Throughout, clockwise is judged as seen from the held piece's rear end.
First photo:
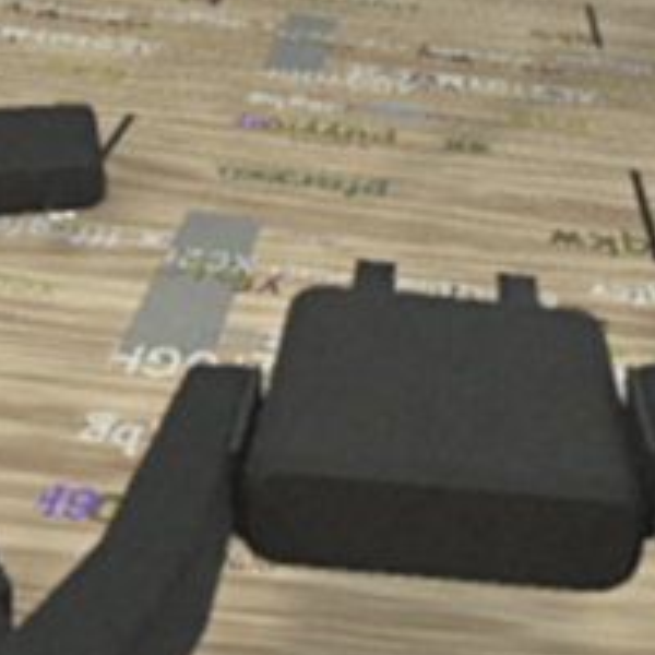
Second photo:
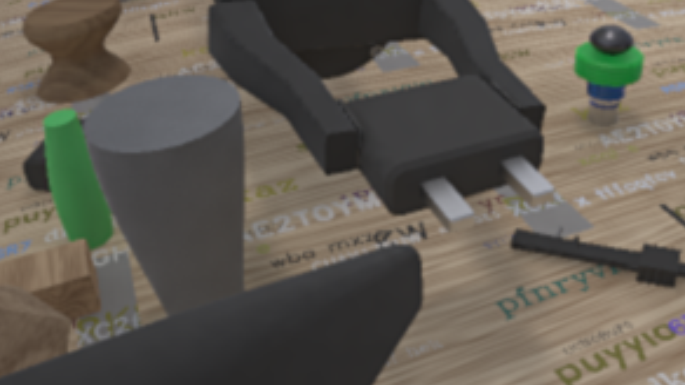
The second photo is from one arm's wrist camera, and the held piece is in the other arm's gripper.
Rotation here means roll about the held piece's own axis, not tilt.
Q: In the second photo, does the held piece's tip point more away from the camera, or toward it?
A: Toward
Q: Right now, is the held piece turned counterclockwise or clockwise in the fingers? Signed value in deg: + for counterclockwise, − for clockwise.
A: -6
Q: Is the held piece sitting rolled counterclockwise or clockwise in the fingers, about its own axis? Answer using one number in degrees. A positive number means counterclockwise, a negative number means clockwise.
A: -6
